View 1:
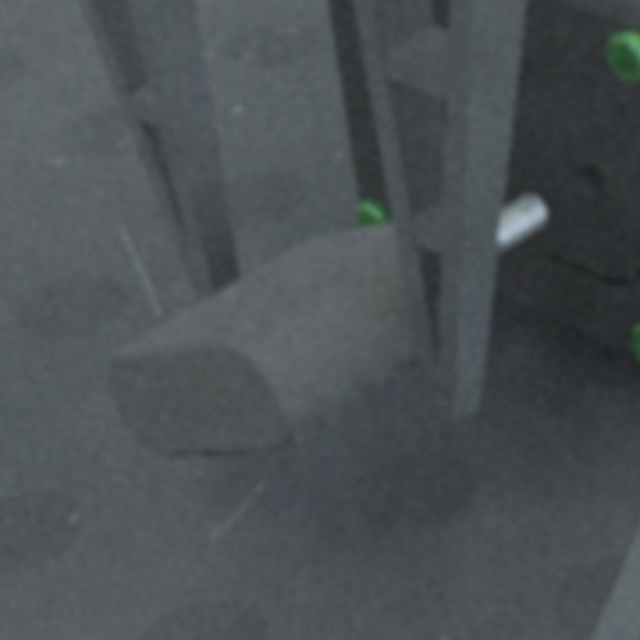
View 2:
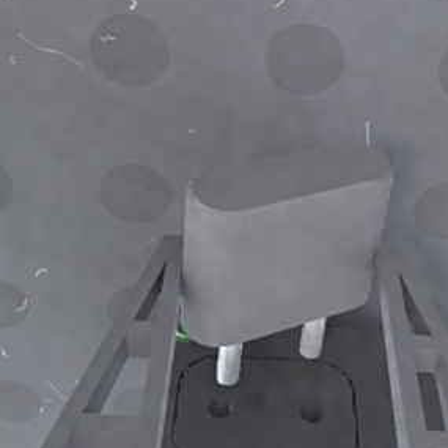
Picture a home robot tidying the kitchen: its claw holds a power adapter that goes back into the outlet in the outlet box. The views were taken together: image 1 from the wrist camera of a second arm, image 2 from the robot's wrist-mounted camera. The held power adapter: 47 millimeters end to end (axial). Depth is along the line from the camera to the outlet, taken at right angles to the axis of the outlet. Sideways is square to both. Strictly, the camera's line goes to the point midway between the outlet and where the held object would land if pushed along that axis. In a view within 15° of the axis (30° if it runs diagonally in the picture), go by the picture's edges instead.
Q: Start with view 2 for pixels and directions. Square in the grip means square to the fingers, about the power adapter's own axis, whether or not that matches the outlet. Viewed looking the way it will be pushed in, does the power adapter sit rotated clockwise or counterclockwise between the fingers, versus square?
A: counterclockwise
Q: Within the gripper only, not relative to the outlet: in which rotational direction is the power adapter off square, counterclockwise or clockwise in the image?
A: Counterclockwise
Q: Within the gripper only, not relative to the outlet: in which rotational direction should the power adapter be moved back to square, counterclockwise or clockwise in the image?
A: Clockwise
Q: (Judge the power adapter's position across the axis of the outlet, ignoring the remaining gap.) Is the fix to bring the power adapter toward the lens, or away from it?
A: Toward the lens, 4.8 mm.
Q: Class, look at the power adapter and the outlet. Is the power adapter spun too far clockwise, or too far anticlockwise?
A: anticlockwise
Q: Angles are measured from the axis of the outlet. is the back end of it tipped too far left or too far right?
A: right
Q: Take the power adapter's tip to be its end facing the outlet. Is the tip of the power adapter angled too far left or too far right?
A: Too far left
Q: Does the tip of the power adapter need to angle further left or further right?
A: Further right
